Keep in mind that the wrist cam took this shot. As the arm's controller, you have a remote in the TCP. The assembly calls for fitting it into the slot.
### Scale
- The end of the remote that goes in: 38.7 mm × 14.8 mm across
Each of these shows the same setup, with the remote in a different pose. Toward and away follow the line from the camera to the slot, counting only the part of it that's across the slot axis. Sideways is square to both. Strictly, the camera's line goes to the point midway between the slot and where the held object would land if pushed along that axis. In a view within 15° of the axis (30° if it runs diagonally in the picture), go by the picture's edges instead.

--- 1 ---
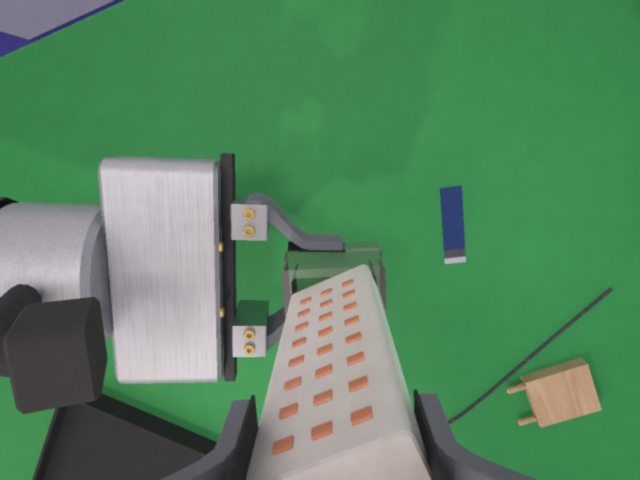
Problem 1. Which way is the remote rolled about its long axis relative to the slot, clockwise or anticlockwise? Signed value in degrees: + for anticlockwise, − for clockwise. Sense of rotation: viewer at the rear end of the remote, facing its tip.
22
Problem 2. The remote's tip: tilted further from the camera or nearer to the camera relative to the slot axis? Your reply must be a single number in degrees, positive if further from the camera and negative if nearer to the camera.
0
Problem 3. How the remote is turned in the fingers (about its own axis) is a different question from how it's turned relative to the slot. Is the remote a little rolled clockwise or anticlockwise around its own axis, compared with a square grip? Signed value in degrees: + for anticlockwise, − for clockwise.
22
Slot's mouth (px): (334, 292)
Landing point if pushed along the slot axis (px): (334, 292)

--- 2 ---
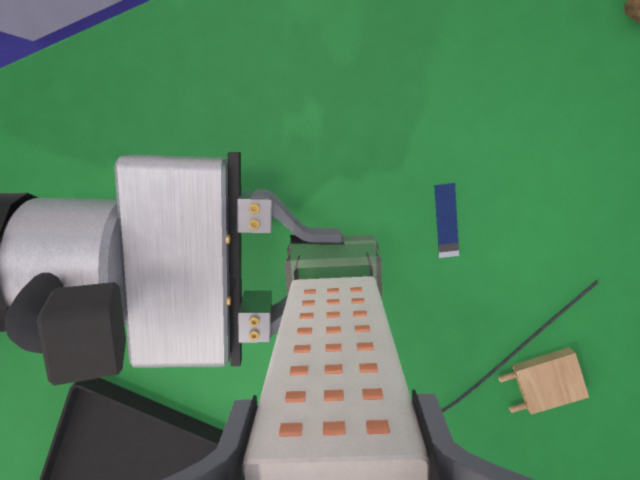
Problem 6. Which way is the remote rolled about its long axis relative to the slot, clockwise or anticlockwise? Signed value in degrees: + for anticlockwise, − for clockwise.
0
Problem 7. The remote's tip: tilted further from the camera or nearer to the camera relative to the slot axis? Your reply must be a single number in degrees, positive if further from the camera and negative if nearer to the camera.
0
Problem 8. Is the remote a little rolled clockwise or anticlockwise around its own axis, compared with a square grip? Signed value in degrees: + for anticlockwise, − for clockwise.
0
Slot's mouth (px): (333, 281)
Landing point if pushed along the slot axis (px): (333, 281)

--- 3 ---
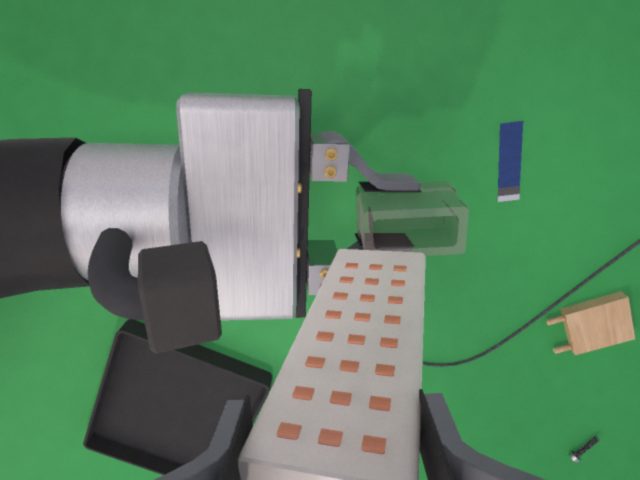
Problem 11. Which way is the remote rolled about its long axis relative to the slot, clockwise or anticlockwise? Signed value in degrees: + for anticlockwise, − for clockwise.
0
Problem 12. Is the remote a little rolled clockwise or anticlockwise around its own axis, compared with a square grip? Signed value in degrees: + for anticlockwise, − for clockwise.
0
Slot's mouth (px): (415, 233)
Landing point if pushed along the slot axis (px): (376, 251)
